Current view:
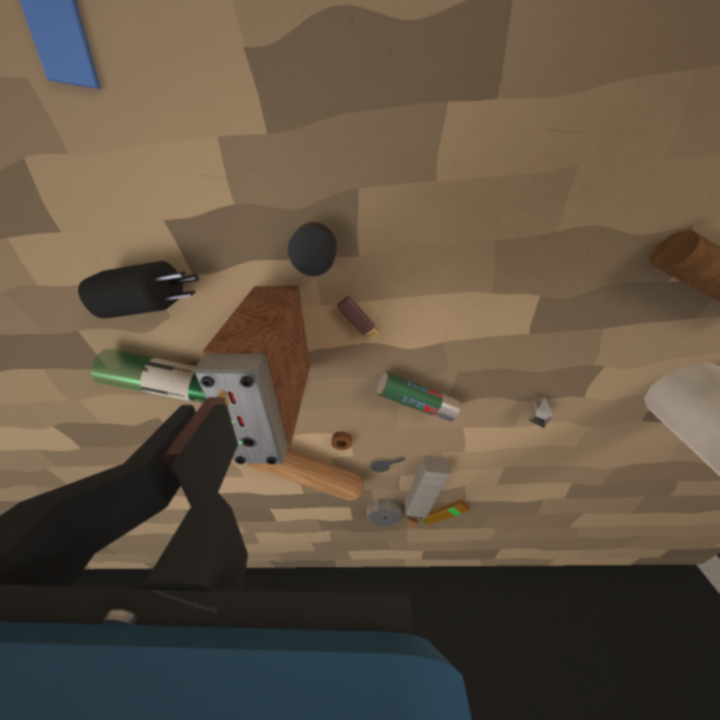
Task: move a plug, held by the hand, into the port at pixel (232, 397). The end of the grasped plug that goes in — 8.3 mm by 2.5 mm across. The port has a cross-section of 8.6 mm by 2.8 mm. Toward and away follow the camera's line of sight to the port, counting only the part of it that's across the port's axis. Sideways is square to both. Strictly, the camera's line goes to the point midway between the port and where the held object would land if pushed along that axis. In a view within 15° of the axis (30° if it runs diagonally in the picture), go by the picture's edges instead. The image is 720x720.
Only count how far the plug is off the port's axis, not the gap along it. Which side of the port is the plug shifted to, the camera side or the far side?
The camera side, 10 mm.
